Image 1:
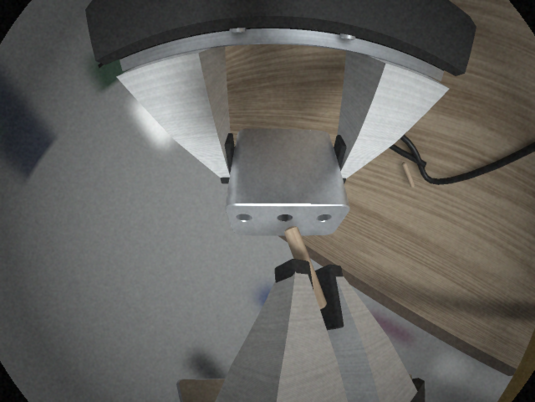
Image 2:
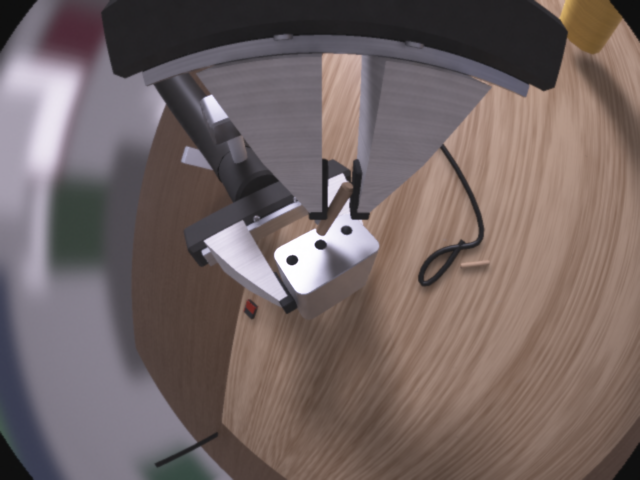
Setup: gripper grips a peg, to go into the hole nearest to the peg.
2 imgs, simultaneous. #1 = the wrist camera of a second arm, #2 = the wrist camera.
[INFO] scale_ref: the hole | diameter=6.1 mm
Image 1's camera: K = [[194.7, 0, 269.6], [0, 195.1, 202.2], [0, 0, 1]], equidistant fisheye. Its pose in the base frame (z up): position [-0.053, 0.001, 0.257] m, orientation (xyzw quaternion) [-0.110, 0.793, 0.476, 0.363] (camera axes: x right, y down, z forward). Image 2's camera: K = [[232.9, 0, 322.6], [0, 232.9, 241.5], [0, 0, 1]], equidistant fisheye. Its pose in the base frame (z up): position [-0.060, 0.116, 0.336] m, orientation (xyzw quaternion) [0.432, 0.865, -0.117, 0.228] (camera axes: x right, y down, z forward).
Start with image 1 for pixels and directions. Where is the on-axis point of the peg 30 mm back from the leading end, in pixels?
(318,303)
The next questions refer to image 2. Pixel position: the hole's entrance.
(320,244)
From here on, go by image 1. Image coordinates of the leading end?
(290,227)
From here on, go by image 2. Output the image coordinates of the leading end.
(320,232)
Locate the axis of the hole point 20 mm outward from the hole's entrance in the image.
(320,219)
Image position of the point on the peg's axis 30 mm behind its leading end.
(346,188)
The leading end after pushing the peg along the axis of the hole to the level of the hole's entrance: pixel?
(320,239)
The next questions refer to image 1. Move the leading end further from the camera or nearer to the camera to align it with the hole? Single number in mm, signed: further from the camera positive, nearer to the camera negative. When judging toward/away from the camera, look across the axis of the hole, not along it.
2.5
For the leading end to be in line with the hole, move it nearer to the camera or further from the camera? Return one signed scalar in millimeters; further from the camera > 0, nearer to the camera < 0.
2.5
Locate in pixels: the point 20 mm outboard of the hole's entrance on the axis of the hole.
(286,267)
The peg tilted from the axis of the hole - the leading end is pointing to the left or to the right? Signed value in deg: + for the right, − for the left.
-18
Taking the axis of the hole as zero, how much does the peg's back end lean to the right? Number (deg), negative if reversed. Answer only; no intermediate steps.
18
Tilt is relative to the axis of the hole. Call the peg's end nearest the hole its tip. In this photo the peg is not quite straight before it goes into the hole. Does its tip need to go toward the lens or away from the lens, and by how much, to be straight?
Away from the lens, 12°
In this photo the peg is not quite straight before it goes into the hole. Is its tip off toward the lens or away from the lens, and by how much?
Toward the lens, 12°
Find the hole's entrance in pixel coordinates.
(284,218)
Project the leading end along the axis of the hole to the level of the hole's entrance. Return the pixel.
(289,214)
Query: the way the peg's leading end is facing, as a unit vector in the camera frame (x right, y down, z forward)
[-0.32, -0.88, 0.36]
